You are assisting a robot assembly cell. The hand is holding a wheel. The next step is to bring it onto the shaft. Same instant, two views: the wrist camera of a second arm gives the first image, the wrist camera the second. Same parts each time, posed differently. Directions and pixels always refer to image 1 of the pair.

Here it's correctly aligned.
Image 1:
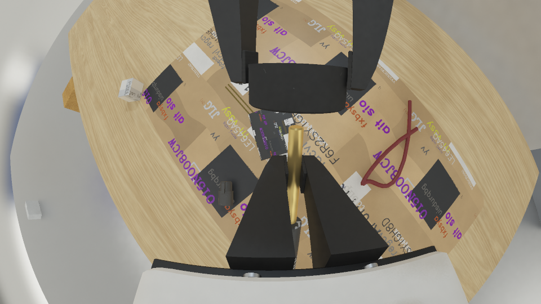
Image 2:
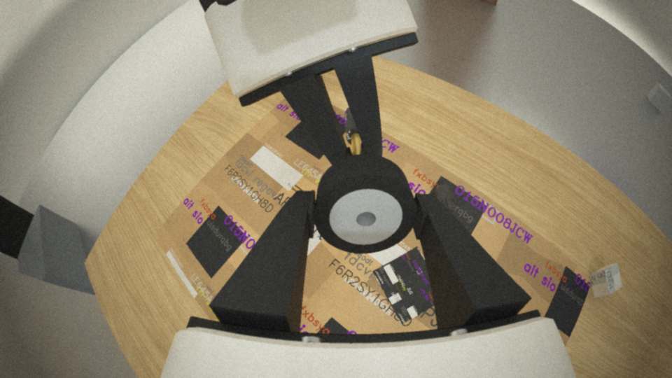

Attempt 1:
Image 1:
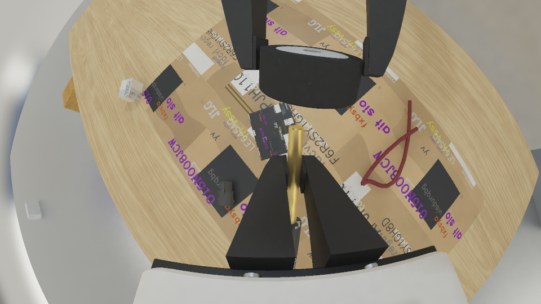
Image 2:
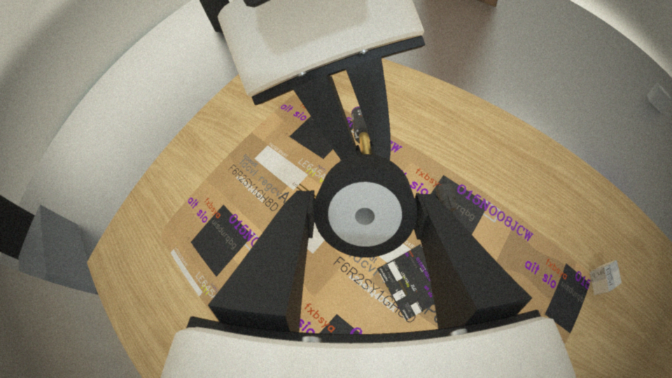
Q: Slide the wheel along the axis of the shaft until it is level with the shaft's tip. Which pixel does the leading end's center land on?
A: (306, 127)

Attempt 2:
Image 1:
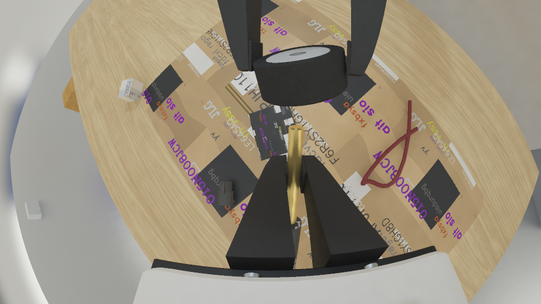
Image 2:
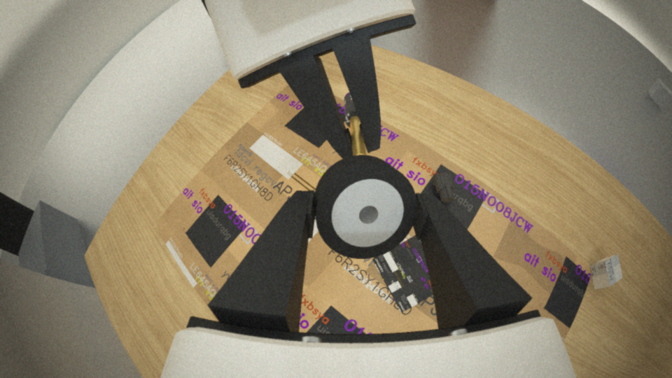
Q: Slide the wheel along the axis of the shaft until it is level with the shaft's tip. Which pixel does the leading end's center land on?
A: (302, 121)

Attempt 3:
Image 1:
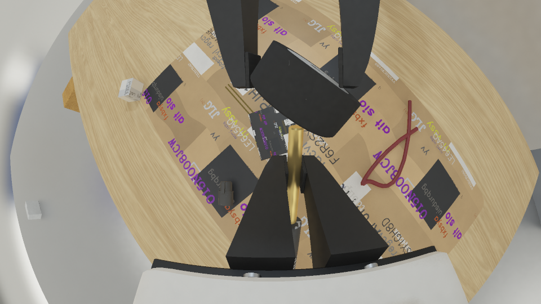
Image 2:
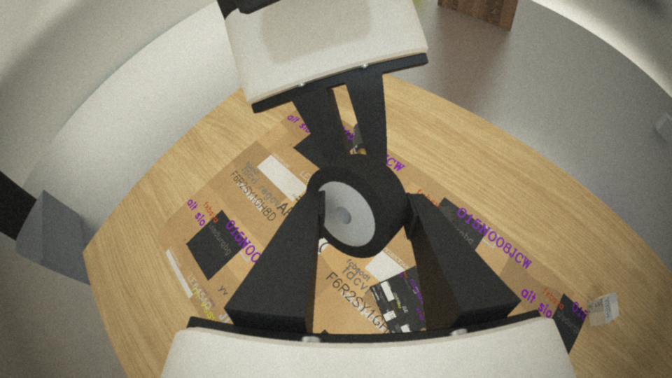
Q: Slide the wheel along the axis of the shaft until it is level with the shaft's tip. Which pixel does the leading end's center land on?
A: (292, 130)

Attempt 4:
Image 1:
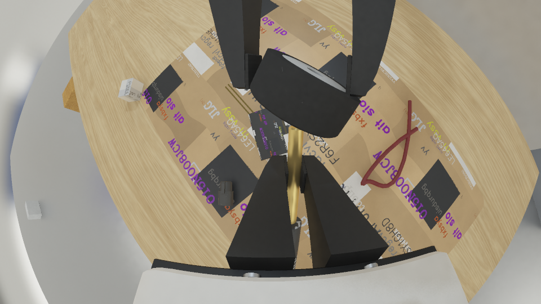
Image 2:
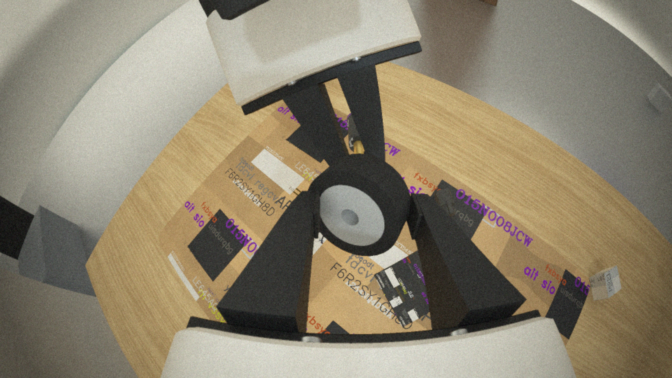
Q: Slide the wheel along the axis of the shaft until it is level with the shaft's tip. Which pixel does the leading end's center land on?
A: (294, 129)

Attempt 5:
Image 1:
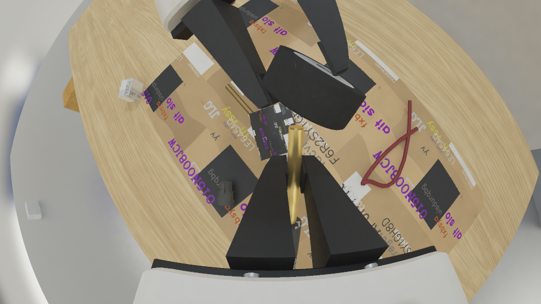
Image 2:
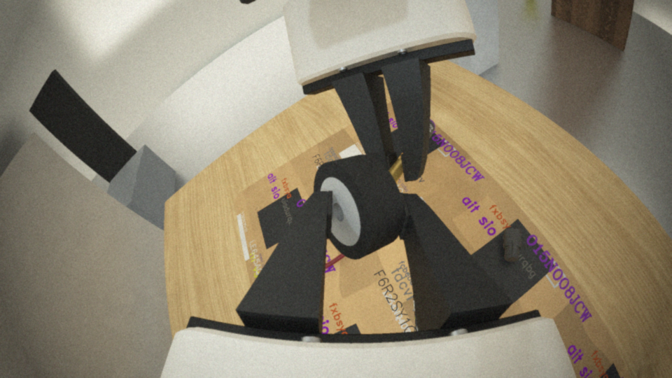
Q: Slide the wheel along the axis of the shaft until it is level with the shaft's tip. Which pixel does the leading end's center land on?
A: (303, 126)
